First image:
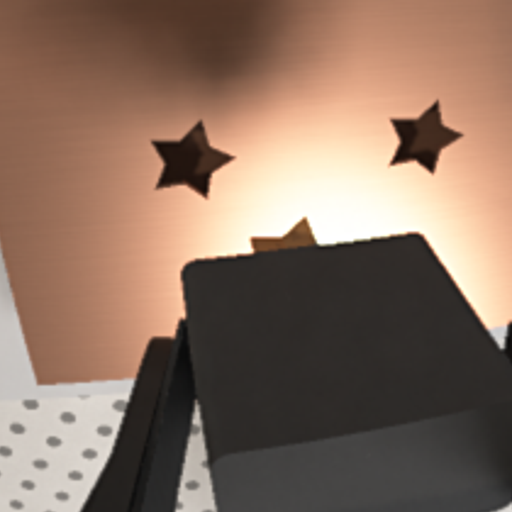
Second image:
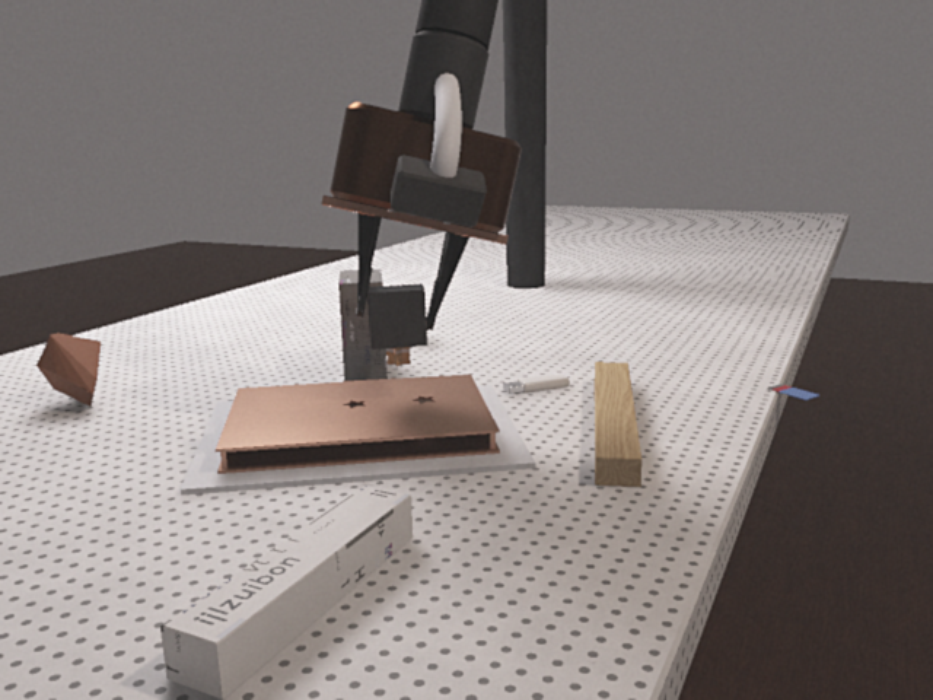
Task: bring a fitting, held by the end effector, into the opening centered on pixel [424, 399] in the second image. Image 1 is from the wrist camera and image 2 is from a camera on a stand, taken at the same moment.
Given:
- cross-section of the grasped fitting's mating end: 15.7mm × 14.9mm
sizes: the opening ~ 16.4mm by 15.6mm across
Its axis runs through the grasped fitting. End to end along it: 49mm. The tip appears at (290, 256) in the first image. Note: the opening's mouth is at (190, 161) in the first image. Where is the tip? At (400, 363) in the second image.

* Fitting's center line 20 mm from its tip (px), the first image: (319, 332)
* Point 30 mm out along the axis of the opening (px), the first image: (202, 250)
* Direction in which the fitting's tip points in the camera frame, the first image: [-0.25, -0.35, 0.90]
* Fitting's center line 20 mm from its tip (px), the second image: (398, 333)
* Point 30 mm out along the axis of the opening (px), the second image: (422, 354)
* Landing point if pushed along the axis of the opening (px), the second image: (401, 397)
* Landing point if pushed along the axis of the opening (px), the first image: (268, 189)
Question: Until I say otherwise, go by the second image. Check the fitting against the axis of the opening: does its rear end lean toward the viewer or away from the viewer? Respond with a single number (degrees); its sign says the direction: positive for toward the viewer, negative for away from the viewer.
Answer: 0.1
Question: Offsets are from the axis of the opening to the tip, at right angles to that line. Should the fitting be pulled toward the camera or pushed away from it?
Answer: pulled
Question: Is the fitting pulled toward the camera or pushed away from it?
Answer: pushed
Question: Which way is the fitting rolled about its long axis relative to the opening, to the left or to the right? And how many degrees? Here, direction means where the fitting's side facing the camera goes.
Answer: 0.0 deg
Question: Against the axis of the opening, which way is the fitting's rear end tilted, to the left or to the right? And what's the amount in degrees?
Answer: Left, 1.0 deg
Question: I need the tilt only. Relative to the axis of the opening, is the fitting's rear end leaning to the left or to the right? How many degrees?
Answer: Left, 1.0 deg
